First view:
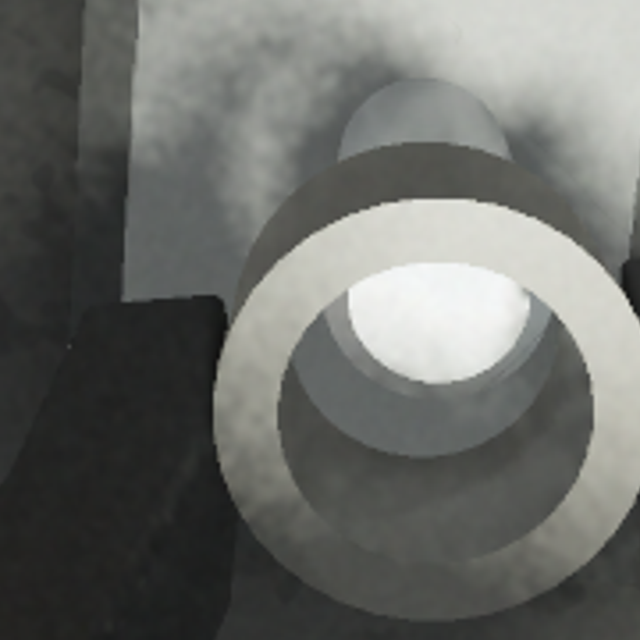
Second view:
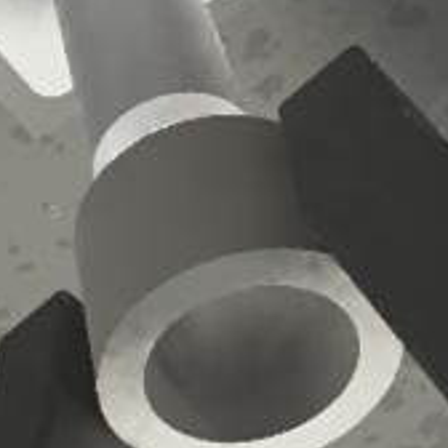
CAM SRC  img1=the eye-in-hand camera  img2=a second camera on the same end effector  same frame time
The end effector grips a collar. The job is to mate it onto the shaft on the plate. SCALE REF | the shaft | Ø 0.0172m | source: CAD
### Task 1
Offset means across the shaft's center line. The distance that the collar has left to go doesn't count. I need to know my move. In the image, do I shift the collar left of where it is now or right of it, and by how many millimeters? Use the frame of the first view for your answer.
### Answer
Right of it, 1 mm
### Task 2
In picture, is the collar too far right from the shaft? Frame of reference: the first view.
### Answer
No
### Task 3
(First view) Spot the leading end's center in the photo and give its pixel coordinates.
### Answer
(423, 328)
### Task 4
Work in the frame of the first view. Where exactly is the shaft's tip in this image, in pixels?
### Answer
(439, 294)
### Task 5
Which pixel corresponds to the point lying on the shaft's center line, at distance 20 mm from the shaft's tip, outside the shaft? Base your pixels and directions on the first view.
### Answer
(448, 374)
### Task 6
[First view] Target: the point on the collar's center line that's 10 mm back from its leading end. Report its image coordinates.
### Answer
(430, 372)
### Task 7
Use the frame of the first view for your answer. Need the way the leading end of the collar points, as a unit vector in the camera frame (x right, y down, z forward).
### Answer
[-0.03, -0.27, 0.96]
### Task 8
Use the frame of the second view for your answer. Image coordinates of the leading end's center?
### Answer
(211, 227)
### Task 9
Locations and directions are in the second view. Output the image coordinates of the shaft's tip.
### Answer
(181, 176)
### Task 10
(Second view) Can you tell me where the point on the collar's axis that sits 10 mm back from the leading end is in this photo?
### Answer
(232, 298)
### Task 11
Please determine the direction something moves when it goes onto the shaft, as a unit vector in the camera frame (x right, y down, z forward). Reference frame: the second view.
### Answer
[-0.20, -0.62, 0.76]
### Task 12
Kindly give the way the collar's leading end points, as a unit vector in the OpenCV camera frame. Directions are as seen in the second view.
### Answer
[-0.18, -0.63, 0.76]
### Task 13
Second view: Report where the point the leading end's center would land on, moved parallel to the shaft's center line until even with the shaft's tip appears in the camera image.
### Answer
(192, 168)
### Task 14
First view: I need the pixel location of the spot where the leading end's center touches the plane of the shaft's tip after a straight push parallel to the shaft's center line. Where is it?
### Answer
(421, 295)
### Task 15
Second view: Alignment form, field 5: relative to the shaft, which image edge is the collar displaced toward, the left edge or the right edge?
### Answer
Right edge
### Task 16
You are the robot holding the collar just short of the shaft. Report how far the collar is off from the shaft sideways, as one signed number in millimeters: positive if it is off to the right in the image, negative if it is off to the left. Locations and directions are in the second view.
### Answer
+1 mm
